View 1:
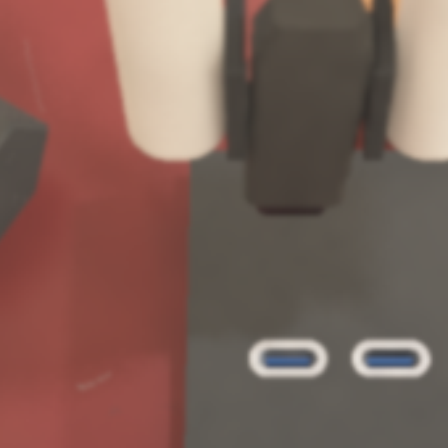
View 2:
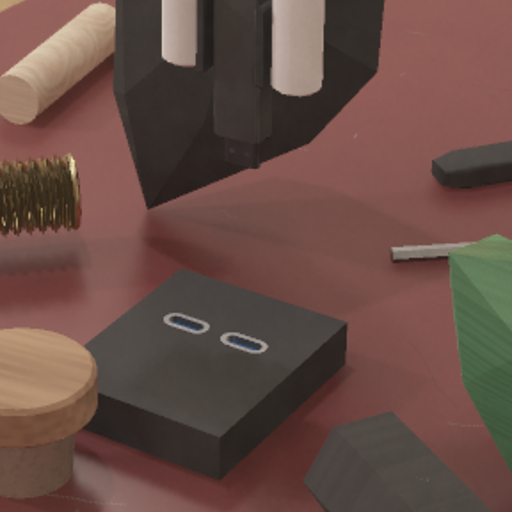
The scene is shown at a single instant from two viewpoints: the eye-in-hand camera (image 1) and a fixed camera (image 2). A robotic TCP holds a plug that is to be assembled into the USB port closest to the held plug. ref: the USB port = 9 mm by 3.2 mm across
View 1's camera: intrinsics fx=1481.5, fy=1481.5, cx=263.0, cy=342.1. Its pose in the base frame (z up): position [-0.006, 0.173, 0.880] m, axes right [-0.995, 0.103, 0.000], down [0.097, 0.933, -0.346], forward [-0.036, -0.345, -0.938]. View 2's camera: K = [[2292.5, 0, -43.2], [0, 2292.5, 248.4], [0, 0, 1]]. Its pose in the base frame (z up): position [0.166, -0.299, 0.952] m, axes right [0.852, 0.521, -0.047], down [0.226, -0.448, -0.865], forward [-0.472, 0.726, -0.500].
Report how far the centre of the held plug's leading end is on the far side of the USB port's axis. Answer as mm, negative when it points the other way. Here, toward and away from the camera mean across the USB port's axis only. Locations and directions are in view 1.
2

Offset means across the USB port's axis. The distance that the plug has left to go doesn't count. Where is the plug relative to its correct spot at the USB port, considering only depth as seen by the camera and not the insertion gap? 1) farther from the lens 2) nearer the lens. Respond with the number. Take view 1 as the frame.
1

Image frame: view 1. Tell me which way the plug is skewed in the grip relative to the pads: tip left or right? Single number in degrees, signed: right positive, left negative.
-2

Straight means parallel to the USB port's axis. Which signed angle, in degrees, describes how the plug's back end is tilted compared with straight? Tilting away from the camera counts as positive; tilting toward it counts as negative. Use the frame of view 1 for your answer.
-2°

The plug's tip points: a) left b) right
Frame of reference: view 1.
a
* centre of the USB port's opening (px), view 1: [288, 358]
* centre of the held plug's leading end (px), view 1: [290, 207]
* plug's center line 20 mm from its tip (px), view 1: [300, 131]
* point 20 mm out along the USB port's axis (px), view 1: [290, 309]
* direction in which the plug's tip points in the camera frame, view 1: [-0.04, 0.32, 0.95]
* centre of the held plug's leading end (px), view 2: [242, 164]
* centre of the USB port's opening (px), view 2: [243, 342]
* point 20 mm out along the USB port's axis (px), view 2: [245, 266]
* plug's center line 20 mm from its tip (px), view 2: [242, 78]
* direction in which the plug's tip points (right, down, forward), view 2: [0.06, 0.89, 0.46]
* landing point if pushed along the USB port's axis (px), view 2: [239, 348]
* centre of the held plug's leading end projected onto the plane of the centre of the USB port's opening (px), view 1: [285, 342]
